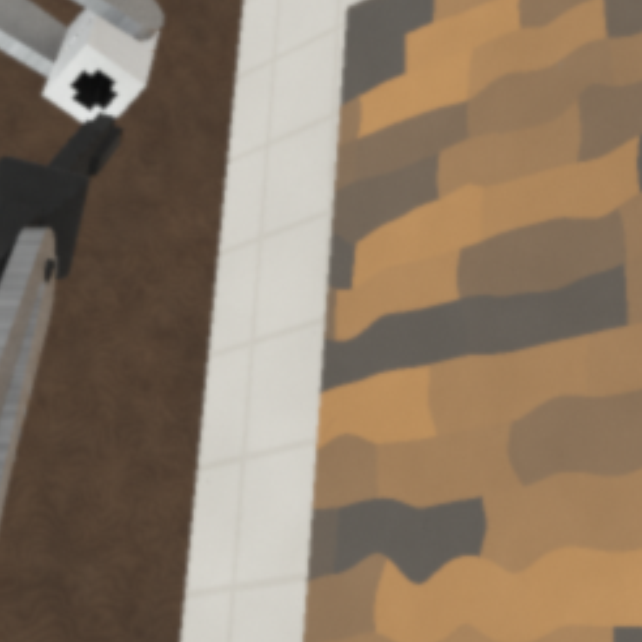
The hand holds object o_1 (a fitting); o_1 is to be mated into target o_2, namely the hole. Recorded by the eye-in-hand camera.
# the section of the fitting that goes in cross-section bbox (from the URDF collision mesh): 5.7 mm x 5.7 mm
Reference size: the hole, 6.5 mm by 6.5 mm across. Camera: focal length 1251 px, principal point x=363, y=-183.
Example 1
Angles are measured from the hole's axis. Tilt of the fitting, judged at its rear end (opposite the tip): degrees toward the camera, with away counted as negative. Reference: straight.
10°
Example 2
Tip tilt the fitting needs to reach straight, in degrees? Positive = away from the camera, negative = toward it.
-10°
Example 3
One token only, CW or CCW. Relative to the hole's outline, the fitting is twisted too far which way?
CCW
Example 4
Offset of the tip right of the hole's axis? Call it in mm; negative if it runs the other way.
3.3
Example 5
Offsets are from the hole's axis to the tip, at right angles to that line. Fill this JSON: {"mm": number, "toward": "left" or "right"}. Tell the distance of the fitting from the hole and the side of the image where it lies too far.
{"mm": 3.3, "toward": "right"}
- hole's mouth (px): x=93, y=90
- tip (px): x=104, y=131
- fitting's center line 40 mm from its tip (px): x=10, y=245
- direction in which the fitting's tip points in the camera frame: [0.07, -0.09, 0.99]
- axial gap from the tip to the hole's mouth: 10.4 mm
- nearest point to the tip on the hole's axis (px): x=82, y=125
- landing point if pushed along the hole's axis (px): x=114, y=95
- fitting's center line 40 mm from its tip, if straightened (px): x=51, y=312
